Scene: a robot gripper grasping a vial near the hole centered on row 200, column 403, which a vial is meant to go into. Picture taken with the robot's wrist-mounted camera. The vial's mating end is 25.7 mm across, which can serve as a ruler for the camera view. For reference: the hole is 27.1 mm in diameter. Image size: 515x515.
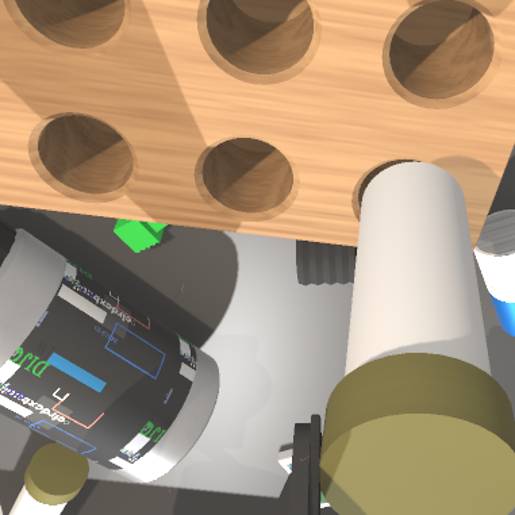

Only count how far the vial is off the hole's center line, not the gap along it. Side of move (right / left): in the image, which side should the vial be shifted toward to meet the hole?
Left
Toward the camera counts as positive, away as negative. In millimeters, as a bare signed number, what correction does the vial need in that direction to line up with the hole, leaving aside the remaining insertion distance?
-20.0
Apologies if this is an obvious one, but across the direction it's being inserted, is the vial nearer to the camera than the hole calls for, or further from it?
nearer
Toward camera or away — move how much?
20.0 mm away from the camera.
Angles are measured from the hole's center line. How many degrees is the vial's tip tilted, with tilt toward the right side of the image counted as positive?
3.3°
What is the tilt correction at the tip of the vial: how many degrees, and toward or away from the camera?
6.9° toward the camera
